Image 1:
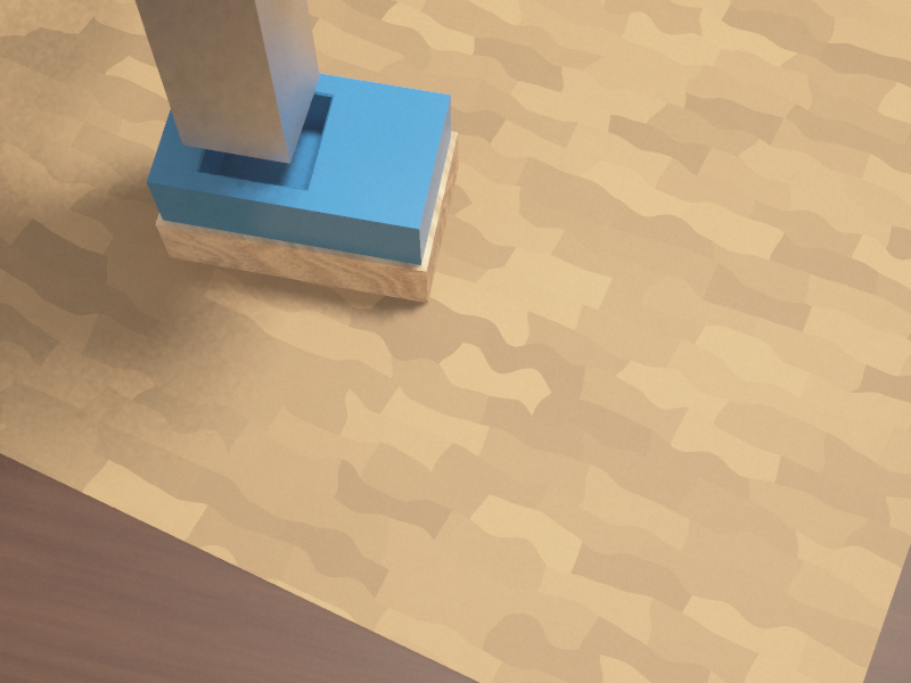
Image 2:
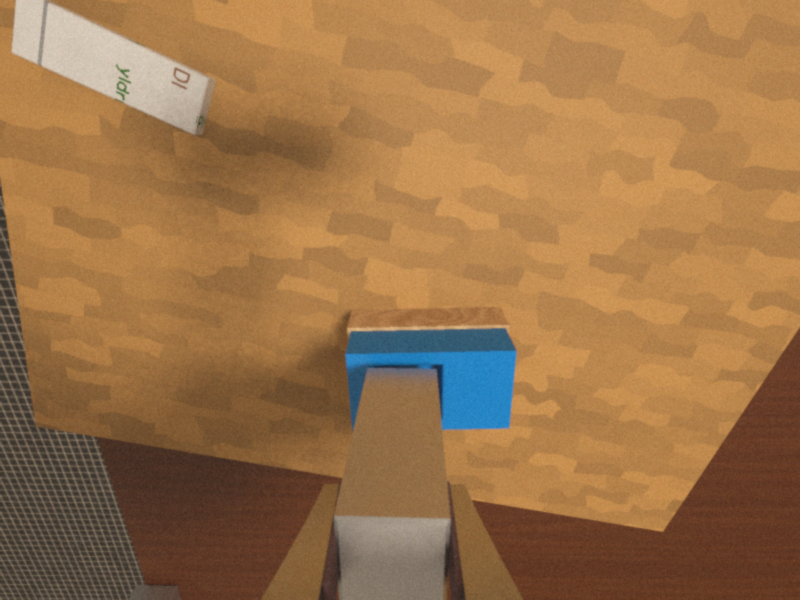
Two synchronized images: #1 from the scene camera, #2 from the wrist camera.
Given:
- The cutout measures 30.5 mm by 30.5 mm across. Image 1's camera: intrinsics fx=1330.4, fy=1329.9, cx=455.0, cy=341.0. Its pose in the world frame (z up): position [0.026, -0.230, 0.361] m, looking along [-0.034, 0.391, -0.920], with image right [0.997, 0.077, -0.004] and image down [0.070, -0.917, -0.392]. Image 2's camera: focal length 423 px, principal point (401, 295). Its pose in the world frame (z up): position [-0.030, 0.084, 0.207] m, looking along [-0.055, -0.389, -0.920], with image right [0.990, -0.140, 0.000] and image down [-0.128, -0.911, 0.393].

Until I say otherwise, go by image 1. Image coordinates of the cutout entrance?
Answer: (266, 132)
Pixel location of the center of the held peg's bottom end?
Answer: (252, 112)
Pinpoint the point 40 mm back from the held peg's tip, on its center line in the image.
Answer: (228, 13)
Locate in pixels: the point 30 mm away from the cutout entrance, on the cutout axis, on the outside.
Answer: (250, 70)
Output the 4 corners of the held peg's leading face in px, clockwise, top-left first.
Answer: (219, 66), (315, 81), (287, 161), (189, 144)
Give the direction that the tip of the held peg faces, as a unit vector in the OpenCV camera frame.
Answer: [0.02, 0.47, 0.88]
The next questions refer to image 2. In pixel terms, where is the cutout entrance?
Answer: (409, 393)
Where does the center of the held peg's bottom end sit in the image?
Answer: (401, 396)
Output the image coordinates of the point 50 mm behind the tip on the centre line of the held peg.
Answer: (397, 476)
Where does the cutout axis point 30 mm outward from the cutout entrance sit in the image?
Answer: (410, 439)
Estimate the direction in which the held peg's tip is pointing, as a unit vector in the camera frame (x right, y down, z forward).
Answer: [0.03, -0.32, 0.95]
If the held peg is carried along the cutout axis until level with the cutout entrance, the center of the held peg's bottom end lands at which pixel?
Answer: (401, 389)
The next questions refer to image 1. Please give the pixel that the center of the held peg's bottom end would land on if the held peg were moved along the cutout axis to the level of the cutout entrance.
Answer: (255, 123)
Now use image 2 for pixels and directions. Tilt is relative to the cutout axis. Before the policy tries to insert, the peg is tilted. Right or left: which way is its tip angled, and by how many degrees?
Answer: Right, 2 degrees
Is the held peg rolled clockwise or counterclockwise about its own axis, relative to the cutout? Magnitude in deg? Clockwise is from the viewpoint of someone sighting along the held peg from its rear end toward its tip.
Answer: Clockwise, 1°
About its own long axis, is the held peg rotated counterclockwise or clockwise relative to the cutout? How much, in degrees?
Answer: Clockwise, 1°
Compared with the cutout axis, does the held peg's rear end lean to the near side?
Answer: Yes
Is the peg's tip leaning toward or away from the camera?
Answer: It's leaning away from the camera.
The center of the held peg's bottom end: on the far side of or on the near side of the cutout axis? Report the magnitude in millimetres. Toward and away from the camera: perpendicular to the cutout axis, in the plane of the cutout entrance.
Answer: Near side, 2.3 mm
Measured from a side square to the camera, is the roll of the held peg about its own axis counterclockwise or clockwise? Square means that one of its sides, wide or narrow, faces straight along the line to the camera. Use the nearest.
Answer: Counterclockwise
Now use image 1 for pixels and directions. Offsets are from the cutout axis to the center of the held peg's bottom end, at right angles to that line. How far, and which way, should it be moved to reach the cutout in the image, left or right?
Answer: 2.1 mm right
